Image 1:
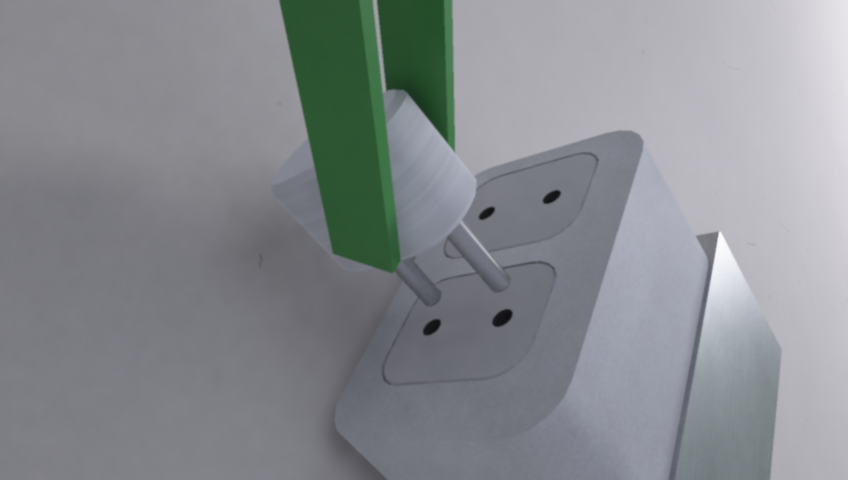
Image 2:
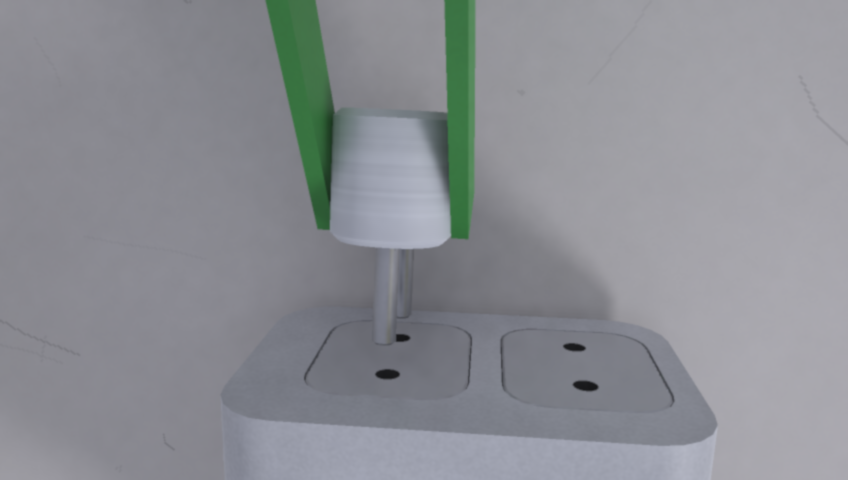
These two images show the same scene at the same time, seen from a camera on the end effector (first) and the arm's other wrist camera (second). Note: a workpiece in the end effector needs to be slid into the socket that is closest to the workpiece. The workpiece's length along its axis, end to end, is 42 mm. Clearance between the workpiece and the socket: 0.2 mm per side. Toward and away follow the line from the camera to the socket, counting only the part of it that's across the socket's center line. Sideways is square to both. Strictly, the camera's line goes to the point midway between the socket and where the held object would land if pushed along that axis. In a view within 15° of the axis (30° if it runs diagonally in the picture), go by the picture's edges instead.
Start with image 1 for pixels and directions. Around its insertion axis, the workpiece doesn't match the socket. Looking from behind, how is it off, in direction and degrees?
Clockwise by 3°

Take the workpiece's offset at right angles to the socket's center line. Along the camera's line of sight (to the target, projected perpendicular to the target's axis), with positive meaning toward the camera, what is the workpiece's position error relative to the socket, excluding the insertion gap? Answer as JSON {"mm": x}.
{"mm": 4}

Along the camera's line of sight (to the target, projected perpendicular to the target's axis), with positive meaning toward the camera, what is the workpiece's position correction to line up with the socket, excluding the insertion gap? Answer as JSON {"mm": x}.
{"mm": -4}

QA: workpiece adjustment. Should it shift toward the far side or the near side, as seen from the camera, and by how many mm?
Far side, 4 mm

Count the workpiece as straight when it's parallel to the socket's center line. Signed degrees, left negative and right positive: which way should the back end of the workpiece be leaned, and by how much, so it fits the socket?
+3°

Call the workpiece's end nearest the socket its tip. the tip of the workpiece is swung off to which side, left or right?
right

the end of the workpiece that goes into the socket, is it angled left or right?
right

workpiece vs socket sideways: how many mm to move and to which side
4 mm, left

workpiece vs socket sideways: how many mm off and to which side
4 mm, right

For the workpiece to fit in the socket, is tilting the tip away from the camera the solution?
Yes
